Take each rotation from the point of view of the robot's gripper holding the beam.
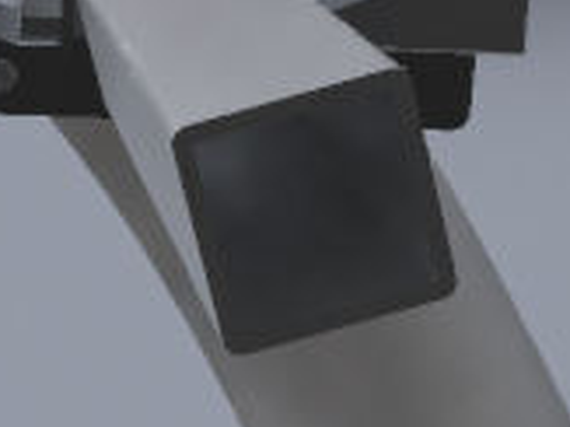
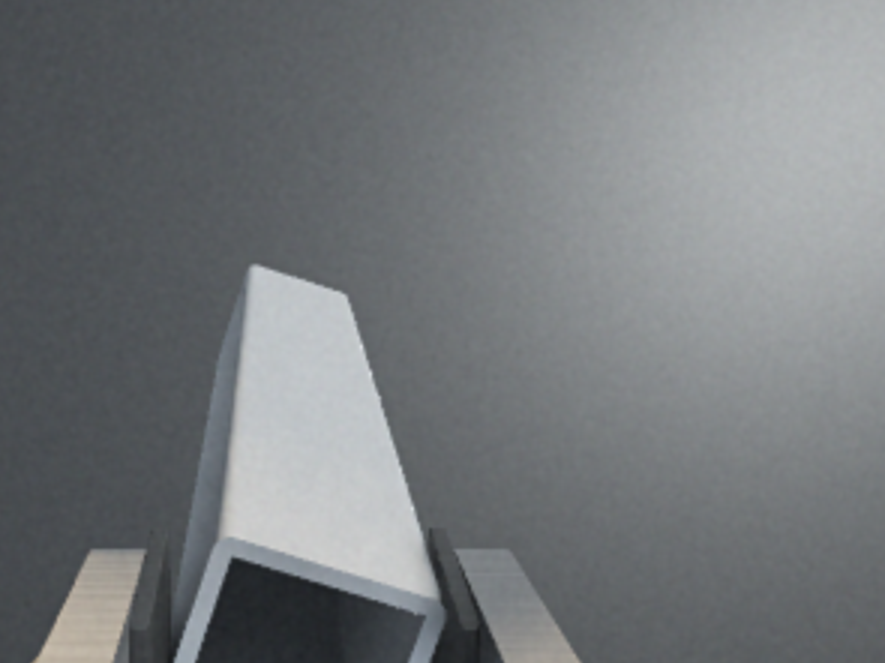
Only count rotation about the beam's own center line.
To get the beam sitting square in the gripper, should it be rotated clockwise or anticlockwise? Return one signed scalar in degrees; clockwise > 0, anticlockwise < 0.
-18
